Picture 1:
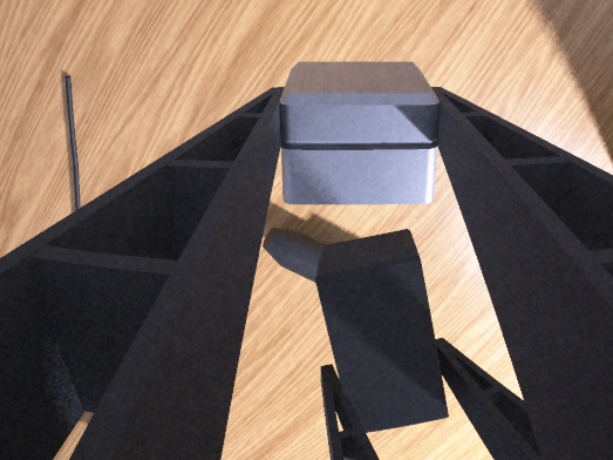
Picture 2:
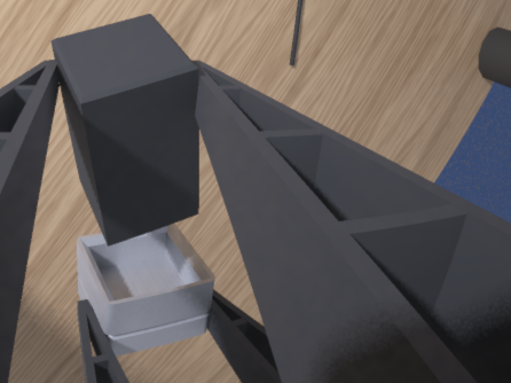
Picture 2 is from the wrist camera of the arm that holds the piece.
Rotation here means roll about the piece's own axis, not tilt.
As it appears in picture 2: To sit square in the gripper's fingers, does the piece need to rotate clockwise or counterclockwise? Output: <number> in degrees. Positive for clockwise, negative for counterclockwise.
18.2
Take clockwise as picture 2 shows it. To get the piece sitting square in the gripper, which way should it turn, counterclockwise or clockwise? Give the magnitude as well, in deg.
18.2 deg clockwise
